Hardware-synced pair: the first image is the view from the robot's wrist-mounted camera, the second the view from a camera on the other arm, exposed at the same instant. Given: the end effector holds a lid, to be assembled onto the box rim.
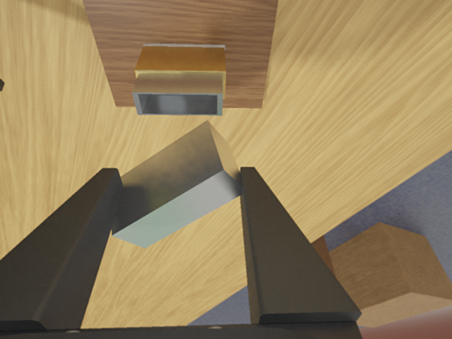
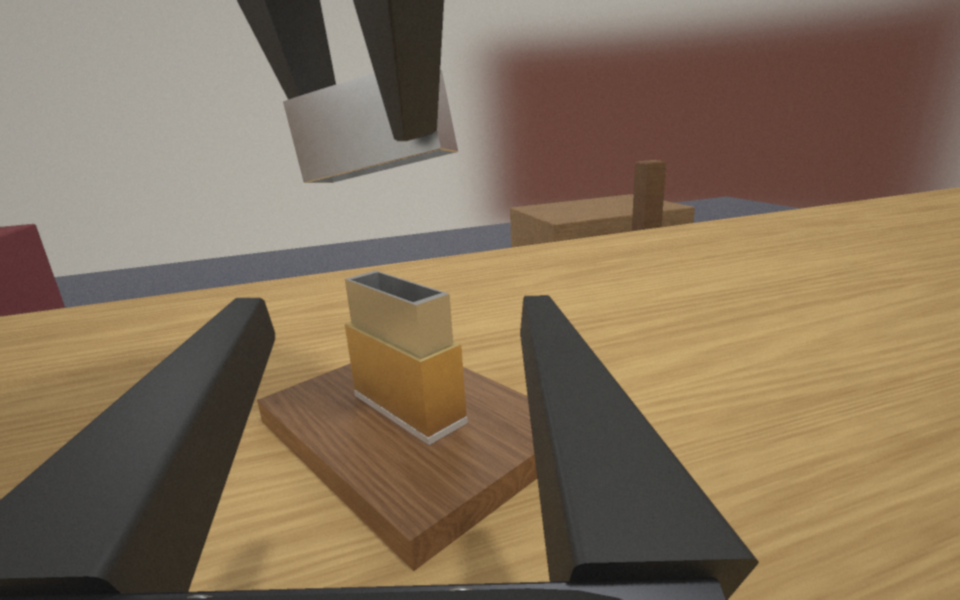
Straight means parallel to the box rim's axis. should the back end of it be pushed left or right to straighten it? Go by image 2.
right

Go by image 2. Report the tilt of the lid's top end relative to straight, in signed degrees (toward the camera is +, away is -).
-11.2°

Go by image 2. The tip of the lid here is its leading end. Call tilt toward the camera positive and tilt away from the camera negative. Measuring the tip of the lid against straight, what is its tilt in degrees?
+11.2°

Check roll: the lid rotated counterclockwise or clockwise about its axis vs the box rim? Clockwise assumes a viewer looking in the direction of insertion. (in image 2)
Counterclockwise

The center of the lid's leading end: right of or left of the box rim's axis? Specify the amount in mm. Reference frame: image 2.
0.6 mm right

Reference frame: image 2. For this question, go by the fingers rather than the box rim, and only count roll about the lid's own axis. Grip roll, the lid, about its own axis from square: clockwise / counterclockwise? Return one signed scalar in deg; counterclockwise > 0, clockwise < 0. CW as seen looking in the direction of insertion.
31.5

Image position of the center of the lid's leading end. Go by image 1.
[170, 162]

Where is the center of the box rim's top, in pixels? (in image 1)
[179, 104]

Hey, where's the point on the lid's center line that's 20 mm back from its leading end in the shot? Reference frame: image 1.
[176, 193]

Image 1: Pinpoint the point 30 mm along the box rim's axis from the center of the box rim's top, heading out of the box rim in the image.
[174, 135]

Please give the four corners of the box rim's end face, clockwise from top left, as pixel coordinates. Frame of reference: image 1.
[131, 92], [222, 93], [222, 115], [137, 114]

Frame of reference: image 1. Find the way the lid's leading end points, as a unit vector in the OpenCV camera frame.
[-0.25, -0.73, 0.63]

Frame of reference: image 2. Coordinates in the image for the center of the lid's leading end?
[381, 167]

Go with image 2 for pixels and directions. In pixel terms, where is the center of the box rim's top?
[393, 285]

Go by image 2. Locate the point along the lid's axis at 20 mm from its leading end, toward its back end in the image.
[369, 116]

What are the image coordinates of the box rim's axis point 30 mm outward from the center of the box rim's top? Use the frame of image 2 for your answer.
[385, 217]

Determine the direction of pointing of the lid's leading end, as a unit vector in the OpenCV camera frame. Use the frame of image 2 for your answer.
[0.20, 0.97, 0.17]

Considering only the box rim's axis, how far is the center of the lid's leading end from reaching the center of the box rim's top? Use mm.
50.0 mm

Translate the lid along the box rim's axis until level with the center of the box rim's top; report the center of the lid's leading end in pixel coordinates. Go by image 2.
[395, 285]

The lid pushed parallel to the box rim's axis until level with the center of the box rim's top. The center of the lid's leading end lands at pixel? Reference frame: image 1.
[179, 105]

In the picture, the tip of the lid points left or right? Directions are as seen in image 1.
left

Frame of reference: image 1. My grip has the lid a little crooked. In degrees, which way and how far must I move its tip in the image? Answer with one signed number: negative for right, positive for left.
-12.7°
